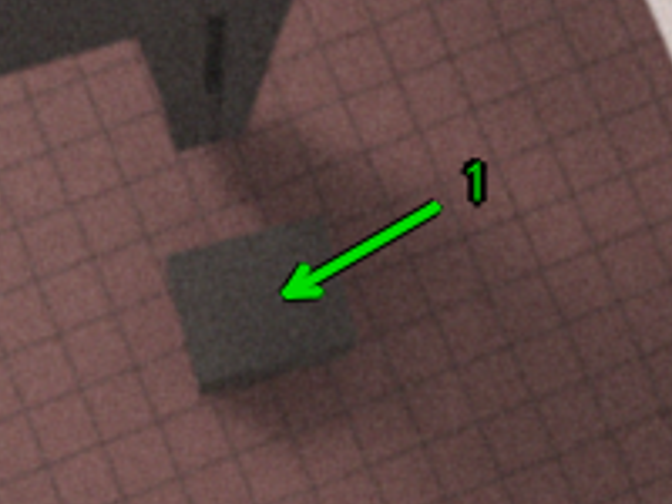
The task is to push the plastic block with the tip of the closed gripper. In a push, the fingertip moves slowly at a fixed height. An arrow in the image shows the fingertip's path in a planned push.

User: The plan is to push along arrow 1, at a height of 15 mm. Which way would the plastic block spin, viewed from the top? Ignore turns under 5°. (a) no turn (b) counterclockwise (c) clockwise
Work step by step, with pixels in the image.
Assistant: The push goes from [435, 207] to [287, 293].
In the image, it goes mostly left.
The center of mass is at [259, 308].
The push's line passes through the center of mass.
Pushing left, through the center of mass, slides it with almost no turn.
Answer: a
